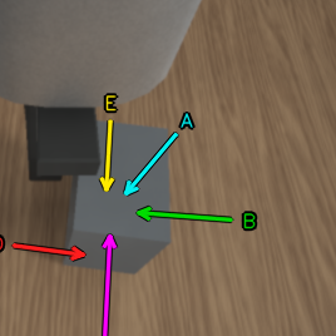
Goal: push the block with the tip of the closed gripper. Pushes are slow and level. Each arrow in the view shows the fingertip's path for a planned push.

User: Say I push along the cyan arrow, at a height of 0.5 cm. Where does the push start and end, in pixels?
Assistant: From (175, 134) to (126, 193)

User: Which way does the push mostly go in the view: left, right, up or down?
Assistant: down

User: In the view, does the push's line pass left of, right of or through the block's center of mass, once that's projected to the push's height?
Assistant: Through it

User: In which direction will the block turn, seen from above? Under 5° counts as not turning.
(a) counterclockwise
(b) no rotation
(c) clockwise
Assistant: b
